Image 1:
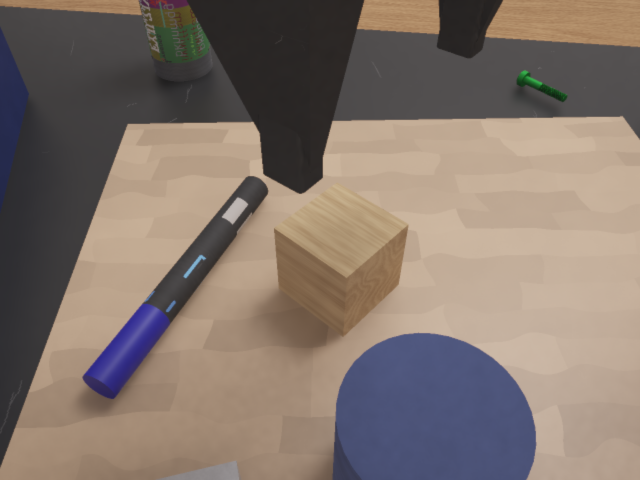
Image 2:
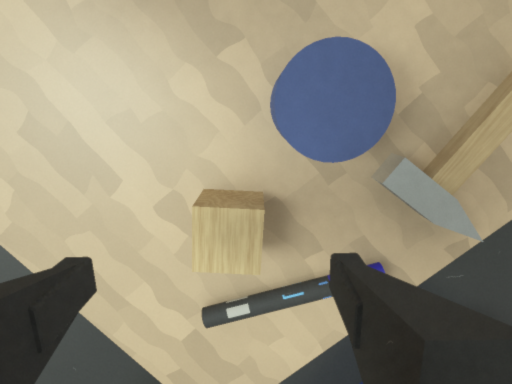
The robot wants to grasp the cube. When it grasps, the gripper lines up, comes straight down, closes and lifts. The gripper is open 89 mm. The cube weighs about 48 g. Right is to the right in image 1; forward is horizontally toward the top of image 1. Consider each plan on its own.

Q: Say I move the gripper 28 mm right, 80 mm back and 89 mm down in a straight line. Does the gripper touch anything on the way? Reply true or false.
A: true

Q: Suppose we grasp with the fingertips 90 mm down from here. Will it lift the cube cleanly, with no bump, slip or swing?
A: Yes

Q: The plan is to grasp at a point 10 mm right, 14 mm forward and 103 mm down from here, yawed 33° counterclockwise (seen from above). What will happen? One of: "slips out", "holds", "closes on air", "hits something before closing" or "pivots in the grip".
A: slips out
